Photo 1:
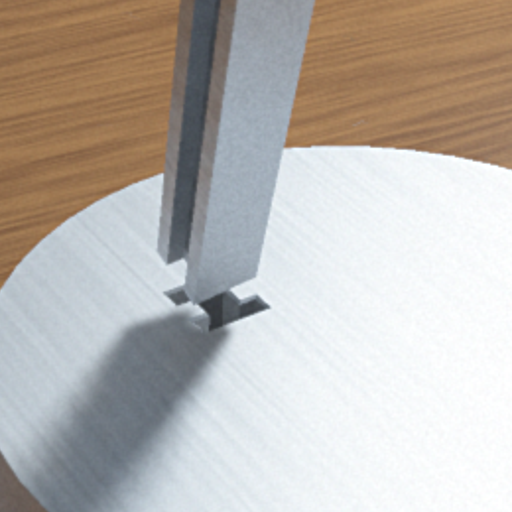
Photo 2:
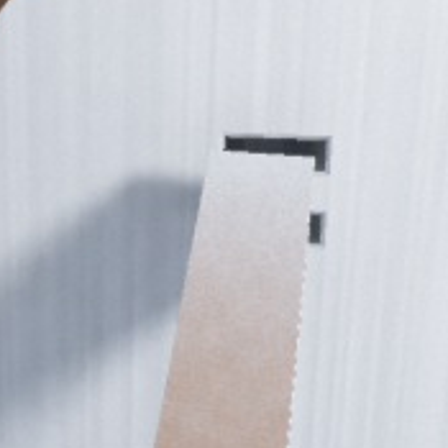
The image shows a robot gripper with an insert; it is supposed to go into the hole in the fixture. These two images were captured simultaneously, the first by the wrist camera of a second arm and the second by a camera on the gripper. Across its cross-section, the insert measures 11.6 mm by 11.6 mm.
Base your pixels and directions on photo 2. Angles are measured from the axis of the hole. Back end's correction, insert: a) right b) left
a

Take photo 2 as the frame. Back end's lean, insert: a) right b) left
b

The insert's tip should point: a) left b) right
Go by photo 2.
a

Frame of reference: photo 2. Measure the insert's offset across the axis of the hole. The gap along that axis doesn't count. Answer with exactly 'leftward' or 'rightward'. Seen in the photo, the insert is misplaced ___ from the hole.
leftward

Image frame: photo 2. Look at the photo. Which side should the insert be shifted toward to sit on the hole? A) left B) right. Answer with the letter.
B

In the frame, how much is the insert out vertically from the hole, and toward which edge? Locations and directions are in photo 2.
0.6 mm, toward the top edge

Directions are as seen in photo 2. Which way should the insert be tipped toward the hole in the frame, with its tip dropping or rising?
dropping
